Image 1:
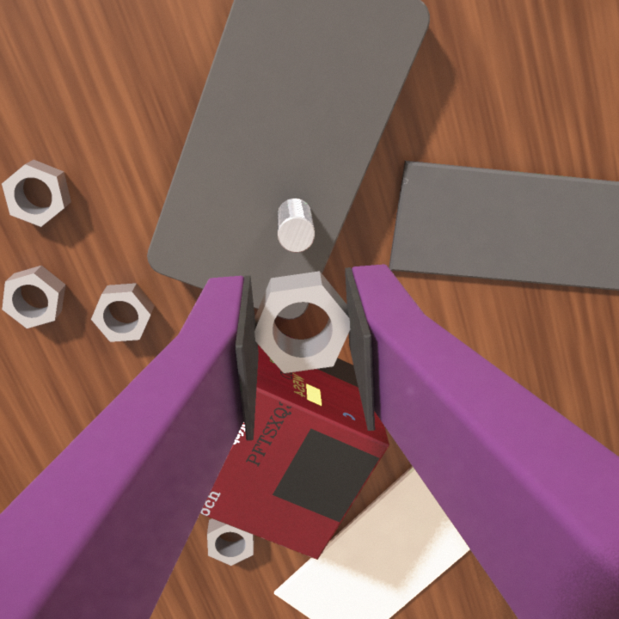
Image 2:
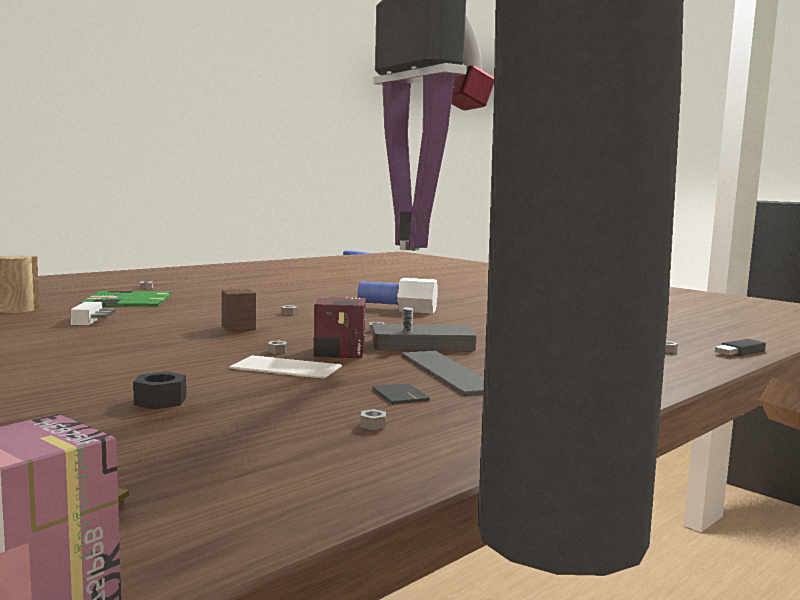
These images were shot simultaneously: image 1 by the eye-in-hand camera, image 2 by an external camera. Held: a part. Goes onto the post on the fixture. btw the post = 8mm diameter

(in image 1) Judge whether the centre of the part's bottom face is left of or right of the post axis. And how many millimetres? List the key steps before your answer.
Leading end at (301, 313), post at (296, 235)
Gap along the axis ≈ 44.6 mm
Pushed straight on, it lands at (295, 236)
Its miss has a component of 1.3 px left
Scale that way ≈ 4.8 px/mm
Offset = 1.3 / 4.8 = 0.3 mm
Answer: left, 0.3 mm

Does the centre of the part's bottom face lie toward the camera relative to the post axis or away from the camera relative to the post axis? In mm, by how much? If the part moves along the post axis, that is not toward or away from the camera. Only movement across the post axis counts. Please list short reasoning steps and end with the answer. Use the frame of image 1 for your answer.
Image 1: leading end at (301, 313), post at (296, 235)
Image 2: leading end at (409, 249), post at (407, 308)
Let g be the gap along the axis, d the offset away from image 1's camera, and s the offset to the right in image 1
s ≈ -0.3 mm
In image 1 it looks 11.9 mm out along the axis: 0.26 g + 0.96 d = 11.9
In image 2 it looks 43.9 mm out along the axis: 0.98 g - 0.09 d - 0.15 s = 43.9
Solving: g = 44.8 mm, d = 0.3 mm
Answer: away, 0.3 mm
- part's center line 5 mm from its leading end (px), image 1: (302, 325)
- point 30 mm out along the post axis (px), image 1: (300, 281)
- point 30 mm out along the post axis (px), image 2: (409, 269)
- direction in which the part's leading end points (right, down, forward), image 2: [-0.04, 0.99, 0.16]
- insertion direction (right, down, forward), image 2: [-0.03, 0.99, 0.16]
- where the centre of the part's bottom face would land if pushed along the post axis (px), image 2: (407, 308)
